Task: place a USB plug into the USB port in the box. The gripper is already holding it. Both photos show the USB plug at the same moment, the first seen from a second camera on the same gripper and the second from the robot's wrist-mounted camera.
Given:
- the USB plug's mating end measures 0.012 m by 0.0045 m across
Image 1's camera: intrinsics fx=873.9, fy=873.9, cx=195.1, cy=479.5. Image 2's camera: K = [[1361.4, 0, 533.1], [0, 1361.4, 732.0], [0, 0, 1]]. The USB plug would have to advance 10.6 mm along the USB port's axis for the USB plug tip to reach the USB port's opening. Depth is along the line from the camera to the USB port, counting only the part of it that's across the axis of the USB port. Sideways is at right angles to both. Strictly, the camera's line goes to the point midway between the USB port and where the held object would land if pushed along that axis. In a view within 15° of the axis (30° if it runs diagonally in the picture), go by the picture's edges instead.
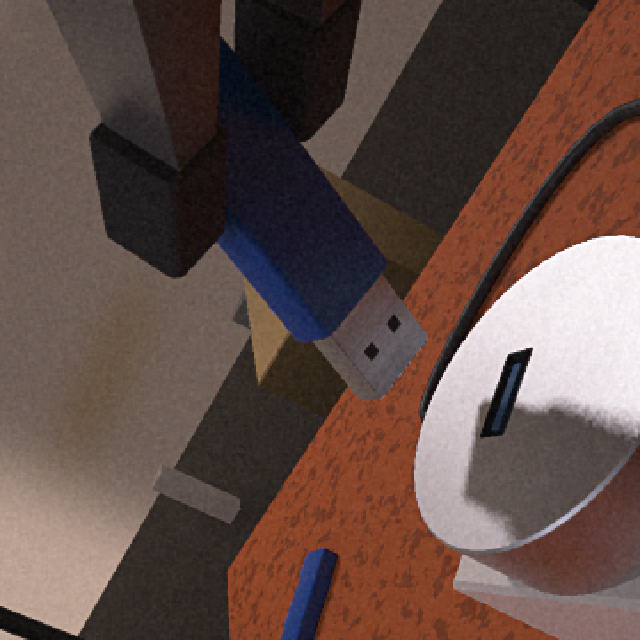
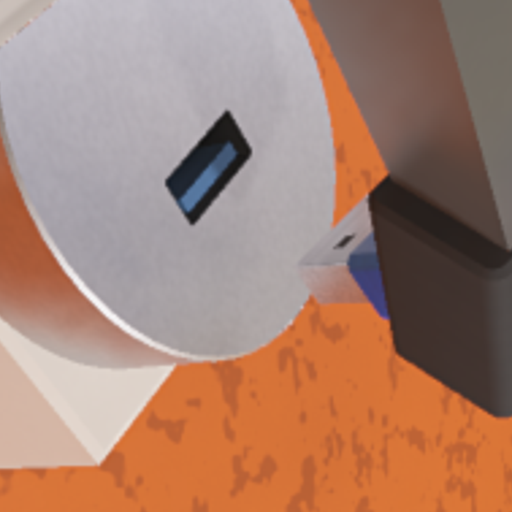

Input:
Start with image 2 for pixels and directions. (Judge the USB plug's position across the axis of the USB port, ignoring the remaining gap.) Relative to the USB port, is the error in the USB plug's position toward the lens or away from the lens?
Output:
Away from the lens
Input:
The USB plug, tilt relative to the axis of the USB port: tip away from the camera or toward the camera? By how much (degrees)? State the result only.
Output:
Away, 20°
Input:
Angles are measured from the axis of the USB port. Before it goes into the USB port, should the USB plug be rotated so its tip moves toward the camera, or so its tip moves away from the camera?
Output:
It should be rotated so its tip moves toward the camera.
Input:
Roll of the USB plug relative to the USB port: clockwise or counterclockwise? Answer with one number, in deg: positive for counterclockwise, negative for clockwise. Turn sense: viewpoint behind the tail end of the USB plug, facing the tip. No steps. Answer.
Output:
0
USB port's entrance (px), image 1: (506, 393)
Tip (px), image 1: (395, 370)
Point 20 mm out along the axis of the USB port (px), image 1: (381, 321)
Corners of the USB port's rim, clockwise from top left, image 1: (507, 353), (534, 346), (504, 435), (478, 438)
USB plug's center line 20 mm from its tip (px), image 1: (308, 257)
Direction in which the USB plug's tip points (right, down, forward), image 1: [0.64, 0.67, 0.37]
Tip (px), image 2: (346, 246)
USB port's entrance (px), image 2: (210, 167)
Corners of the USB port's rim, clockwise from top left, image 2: (227, 107), (254, 152), (192, 228), (163, 182)
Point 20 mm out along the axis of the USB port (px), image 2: (373, 135)
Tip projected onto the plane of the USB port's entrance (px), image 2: (265, 258)
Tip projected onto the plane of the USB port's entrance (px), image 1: (456, 403)
